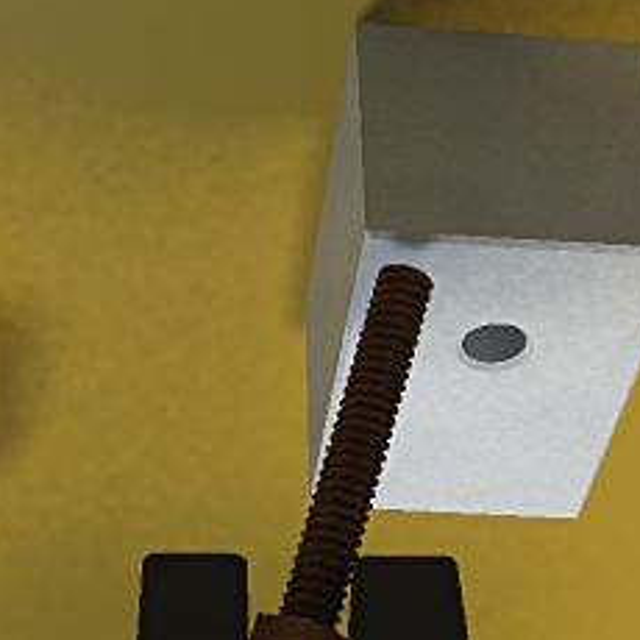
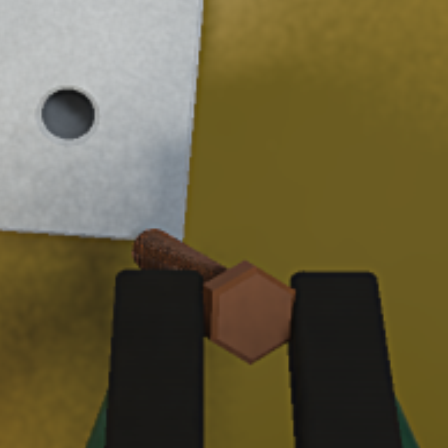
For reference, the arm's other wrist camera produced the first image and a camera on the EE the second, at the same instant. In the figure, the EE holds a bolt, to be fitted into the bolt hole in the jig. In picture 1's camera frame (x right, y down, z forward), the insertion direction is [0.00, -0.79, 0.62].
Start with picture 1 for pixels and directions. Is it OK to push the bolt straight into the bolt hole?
No. Swing the bolt's tail end 17.7° right and 9.9° closer to the camera, pivoting on its tip. Move the bolt 9 mm right and 19 mm farther from the camera. Then push it straight in.
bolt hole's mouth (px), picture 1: (495, 348)
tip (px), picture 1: (406, 277)
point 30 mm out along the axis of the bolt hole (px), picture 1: (519, 582)
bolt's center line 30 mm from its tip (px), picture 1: (329, 545)
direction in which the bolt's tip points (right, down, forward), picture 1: [0.28, -0.86, 0.42]
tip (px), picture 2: (152, 249)
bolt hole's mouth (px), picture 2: (67, 115)
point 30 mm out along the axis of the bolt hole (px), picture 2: (47, 193)
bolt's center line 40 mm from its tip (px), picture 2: (244, 310)
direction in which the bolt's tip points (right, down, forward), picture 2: [-0.29, -0.07, 0.95]
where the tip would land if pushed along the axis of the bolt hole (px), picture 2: (153, 236)
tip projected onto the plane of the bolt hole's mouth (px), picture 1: (404, 243)

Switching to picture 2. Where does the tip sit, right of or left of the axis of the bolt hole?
right

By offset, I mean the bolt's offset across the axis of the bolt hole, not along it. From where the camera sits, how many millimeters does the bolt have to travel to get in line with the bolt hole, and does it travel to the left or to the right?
14 mm, to the left
